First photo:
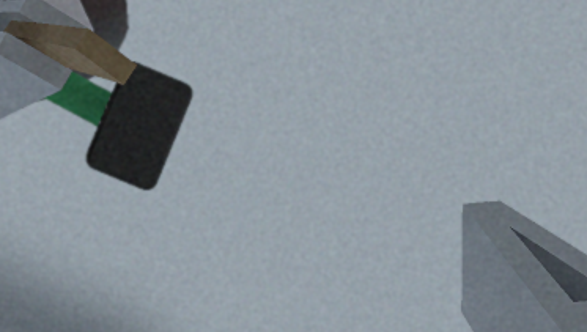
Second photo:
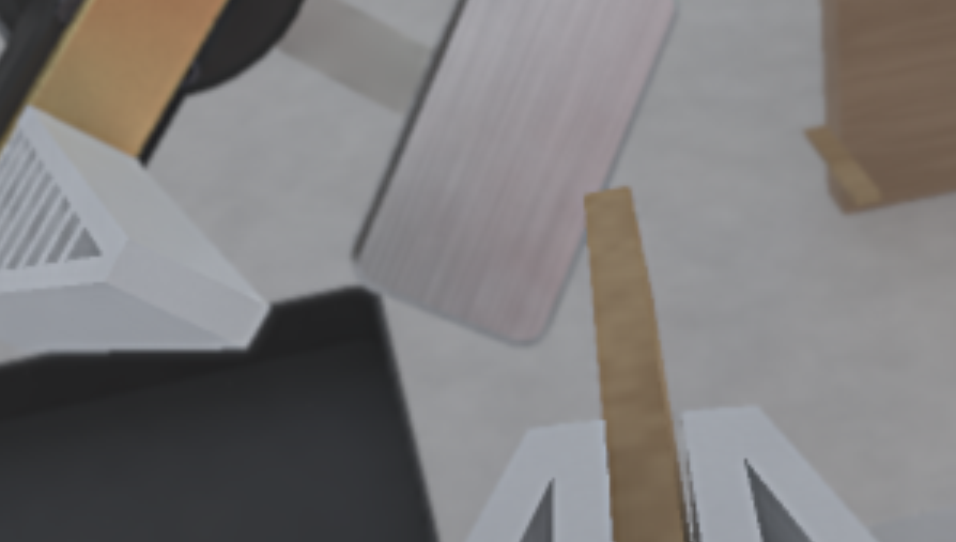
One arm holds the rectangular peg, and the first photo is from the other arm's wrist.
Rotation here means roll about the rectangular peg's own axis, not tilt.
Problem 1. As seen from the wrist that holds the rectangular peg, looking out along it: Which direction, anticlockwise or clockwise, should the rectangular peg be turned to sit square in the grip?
Clockwise

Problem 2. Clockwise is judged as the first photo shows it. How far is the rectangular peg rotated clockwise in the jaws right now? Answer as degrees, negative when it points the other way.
+5

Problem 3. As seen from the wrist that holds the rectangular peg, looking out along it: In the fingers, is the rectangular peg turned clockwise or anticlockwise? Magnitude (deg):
Anticlockwise, 5 degrees

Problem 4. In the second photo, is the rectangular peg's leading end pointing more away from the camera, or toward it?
Away

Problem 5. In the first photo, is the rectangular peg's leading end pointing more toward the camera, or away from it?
Toward
